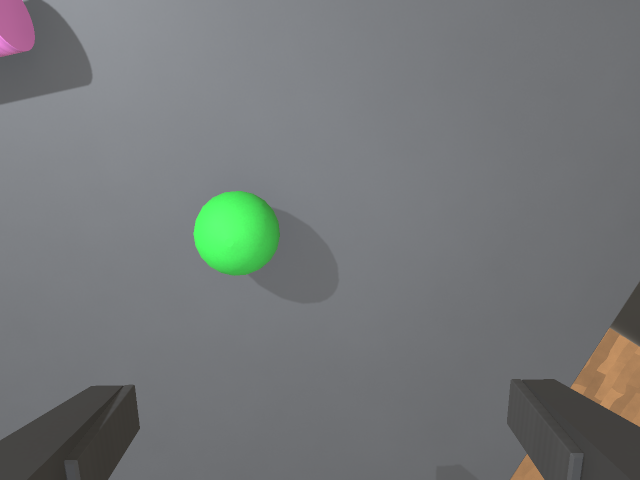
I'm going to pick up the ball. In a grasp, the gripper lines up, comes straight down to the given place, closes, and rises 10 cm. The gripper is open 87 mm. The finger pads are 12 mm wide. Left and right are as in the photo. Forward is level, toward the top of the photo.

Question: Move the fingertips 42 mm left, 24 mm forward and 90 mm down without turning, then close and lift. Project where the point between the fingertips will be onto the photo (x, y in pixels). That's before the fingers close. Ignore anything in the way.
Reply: (222, 228)

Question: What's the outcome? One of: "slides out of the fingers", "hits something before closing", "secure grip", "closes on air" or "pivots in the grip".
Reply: secure grip

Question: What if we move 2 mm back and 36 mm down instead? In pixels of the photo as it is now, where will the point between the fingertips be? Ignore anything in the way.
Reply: (321, 342)

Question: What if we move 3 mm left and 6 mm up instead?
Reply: (310, 418)

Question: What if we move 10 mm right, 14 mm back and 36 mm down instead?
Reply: (352, 376)

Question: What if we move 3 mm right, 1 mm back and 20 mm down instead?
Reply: (333, 364)

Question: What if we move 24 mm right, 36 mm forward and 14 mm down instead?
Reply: (417, 239)

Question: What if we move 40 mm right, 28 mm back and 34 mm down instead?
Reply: (445, 419)

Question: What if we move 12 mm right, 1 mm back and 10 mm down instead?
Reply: (367, 385)
